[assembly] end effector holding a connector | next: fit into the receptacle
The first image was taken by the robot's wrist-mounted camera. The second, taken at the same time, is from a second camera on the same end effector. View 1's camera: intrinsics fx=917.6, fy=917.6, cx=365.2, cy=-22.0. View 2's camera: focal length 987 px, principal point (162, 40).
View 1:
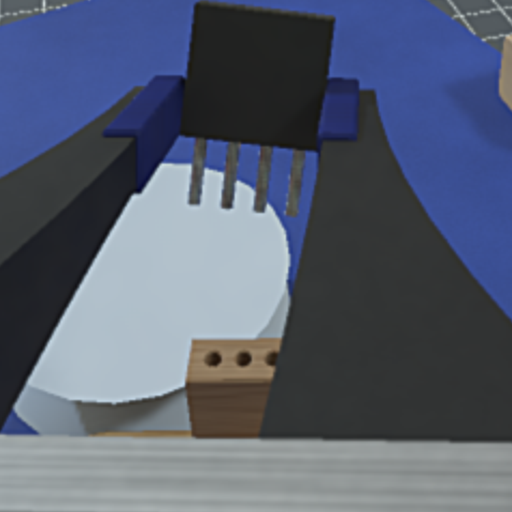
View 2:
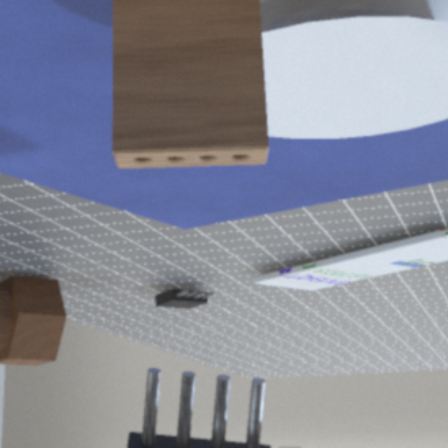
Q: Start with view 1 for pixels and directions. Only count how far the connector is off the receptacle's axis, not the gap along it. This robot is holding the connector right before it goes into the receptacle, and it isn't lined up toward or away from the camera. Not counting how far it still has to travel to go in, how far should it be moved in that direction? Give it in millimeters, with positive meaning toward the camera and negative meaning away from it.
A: +3 mm
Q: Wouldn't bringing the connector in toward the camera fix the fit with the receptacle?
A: Yes
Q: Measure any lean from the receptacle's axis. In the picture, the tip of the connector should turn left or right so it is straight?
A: right
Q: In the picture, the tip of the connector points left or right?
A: left
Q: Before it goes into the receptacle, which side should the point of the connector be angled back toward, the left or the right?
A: It should be angled back toward the right.
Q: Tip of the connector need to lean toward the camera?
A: No
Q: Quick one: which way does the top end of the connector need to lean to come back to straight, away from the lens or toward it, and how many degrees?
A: Toward the lens, 27°
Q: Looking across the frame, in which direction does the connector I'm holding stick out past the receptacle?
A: To the left.
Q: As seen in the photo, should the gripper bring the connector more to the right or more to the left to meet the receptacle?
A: It should bring it more to the right.
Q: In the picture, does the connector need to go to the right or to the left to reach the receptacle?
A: It needs to go to the right.
